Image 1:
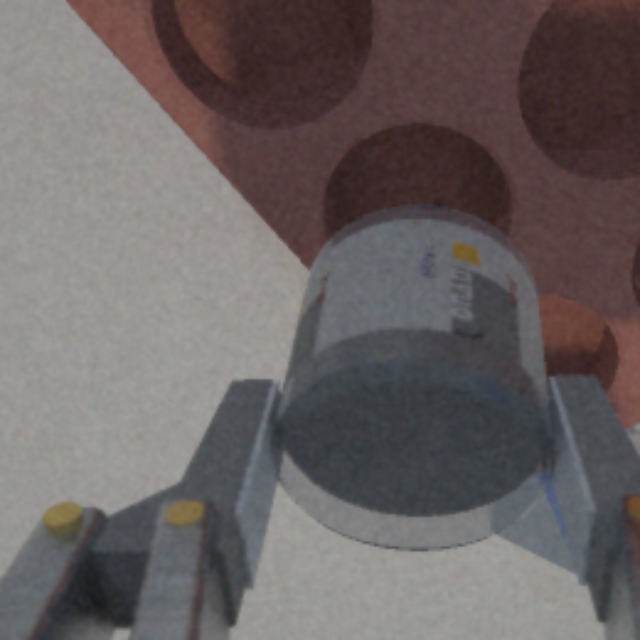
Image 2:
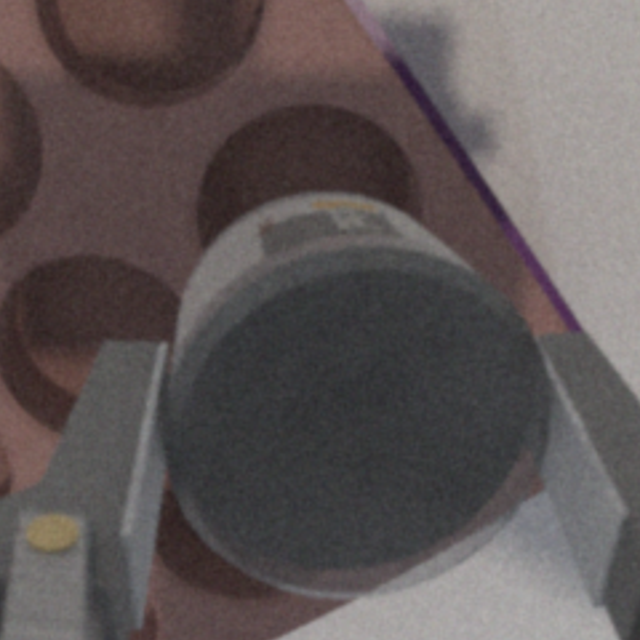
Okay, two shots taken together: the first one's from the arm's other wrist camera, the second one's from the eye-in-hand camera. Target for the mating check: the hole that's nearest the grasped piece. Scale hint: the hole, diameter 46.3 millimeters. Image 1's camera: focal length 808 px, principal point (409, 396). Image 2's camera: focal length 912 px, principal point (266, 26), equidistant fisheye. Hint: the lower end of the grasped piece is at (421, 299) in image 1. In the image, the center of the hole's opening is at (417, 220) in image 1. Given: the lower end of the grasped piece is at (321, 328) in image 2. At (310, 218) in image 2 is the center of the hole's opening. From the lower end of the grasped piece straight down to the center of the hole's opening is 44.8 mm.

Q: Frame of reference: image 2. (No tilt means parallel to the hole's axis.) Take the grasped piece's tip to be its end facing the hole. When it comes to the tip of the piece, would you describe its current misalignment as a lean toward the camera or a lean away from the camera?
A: Away

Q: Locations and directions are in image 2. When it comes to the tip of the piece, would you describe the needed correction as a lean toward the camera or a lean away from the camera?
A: Toward

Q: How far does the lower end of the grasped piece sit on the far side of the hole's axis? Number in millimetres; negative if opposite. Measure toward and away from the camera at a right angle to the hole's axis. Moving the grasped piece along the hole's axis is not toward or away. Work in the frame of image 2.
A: 4.5

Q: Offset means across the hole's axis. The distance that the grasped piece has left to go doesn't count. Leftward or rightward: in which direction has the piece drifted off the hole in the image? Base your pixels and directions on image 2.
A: Leftward

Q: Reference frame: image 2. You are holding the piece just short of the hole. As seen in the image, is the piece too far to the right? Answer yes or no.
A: No
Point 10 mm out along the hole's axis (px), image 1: (418, 239)
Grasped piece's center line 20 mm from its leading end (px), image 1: (417, 368)
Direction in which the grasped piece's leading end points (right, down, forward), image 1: [0.05, -0.70, 0.71]
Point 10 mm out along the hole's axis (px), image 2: (312, 233)
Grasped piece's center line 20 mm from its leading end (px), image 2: (337, 370)
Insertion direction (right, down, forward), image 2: [0.00, -0.09, 1.00]
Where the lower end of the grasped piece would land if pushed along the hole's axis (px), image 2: (308, 239)
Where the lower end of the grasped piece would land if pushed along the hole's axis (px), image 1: (418, 203)
